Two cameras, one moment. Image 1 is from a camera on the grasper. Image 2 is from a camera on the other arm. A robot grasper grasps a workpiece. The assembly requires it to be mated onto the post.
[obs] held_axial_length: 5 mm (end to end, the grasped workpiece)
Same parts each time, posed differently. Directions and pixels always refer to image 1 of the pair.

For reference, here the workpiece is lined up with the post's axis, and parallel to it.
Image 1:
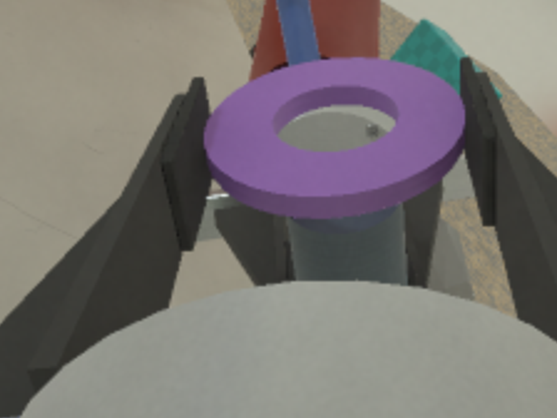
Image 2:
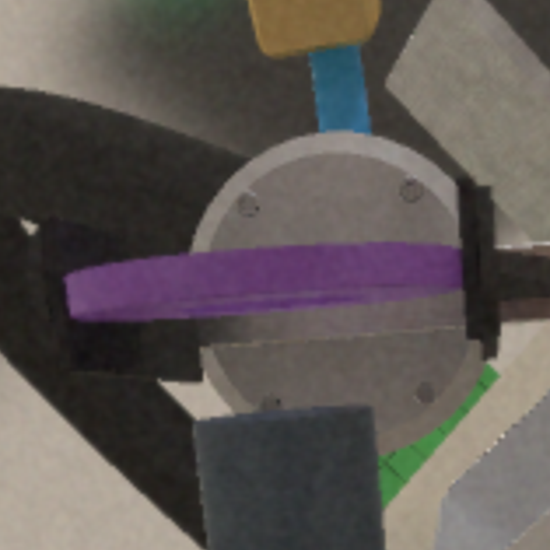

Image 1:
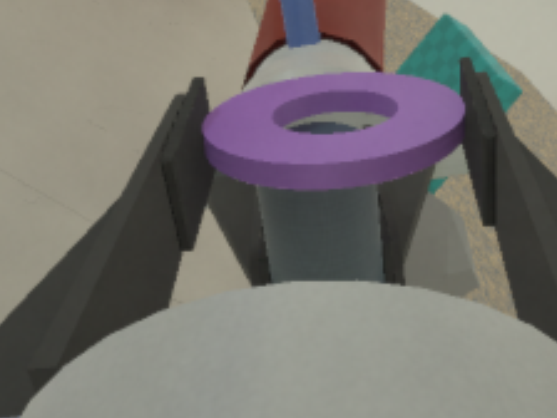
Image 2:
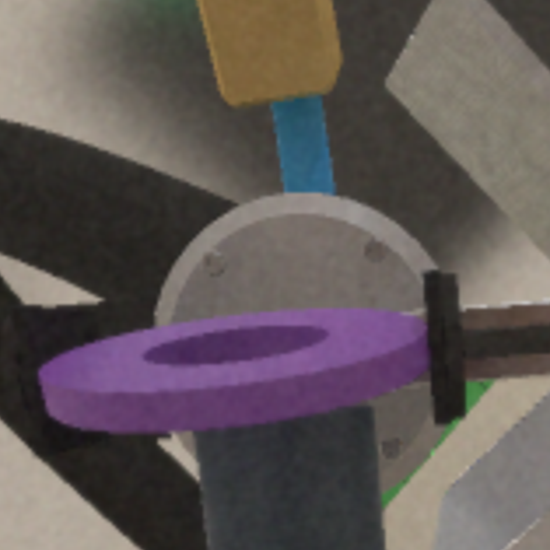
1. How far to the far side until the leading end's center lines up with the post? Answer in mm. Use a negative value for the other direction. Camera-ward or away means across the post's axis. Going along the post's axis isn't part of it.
1.3
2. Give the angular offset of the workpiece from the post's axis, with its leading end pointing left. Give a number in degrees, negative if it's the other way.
1.6
